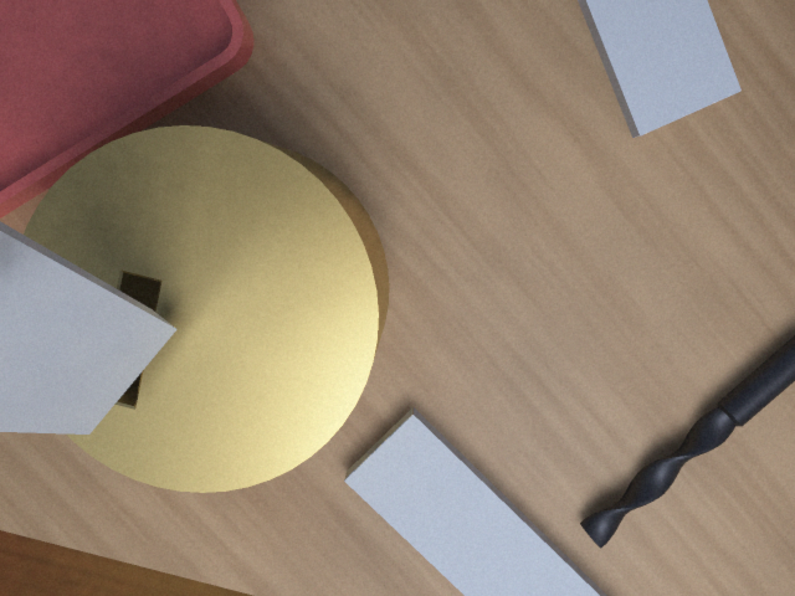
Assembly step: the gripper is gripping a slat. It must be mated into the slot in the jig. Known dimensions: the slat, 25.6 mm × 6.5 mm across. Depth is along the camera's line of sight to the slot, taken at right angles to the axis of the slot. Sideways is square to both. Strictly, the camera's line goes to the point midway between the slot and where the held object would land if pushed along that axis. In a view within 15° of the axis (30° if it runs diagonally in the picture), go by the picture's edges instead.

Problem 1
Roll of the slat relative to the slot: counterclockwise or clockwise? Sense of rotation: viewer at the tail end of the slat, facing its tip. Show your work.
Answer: Across its tip, its midline runs from (77, 424) to (164, 319)
Matched to the slot, that would run from (100, 436) to (142, 308)
So it's rolled about 23° clockwise
Final answer: Clockwise
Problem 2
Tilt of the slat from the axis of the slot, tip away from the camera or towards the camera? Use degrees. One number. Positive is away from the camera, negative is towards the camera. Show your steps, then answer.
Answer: Tip at (121, 371)
30 mm back along its center line: (53, 352)
If it were straight, that would be at (41, 417)
The difference has a component of 37.6 px towards the camera
At about 6.14 px/mm, that's 37.6 / 6.14 = 6.1 mm
Its tail end leans asin(6.1 / 30) = 12° that way, so its tip points away from the camera
Final answer: +12
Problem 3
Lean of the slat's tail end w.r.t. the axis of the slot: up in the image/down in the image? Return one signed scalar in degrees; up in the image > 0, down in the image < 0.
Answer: +16
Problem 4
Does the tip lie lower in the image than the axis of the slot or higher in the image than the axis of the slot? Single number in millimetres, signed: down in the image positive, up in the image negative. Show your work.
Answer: Tip at (121, 371), slot at (128, 340)
Gap along the axis ≈ 7.8 mm
Pushed straight in, it lands at (137, 362)
Its miss has a component of 23.2 px down in the image
Scale that way ≈ 4.91 px/mm
Offset = 23.2 / 4.91 = 4.7 mm
Final answer: +4.7
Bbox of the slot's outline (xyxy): [97, 272, 159, 407]
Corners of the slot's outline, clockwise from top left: (122, 272), (159, 282), (133, 407), (97, 397)
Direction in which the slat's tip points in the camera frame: [-0.02, 0.20, 0.98]
